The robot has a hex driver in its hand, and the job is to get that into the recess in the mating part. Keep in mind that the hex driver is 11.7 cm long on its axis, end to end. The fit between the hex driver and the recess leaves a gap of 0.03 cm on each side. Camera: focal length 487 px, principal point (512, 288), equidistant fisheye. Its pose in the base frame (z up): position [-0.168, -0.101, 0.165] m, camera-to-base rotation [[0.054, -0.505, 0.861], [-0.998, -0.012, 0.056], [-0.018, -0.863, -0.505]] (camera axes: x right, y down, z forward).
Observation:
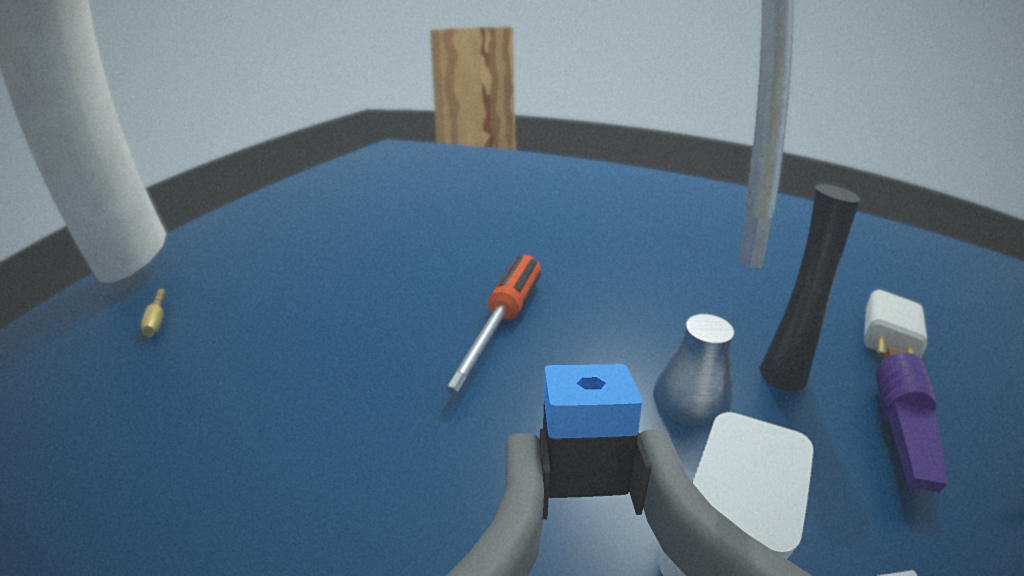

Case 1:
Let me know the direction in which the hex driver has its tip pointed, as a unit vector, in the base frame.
[-0.03, -0.02, -1.00]
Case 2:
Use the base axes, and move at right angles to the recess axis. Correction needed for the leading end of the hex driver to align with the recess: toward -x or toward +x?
+x
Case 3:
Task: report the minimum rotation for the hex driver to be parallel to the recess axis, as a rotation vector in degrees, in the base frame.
[1, 12, 0]
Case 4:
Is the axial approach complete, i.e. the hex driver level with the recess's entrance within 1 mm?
No
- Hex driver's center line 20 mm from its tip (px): (766, 159)
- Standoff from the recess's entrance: 28 mm
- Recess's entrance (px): (591, 383)
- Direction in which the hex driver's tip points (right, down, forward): [0.04, 0.88, 0.48]
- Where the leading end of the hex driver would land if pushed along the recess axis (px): (729, 393)
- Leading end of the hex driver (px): (750, 262)
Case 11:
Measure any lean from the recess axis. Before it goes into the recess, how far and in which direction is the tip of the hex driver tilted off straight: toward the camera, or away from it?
12° away from the camera
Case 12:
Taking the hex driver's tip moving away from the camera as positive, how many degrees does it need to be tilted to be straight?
-12°
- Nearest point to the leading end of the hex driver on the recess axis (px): (599, 252)
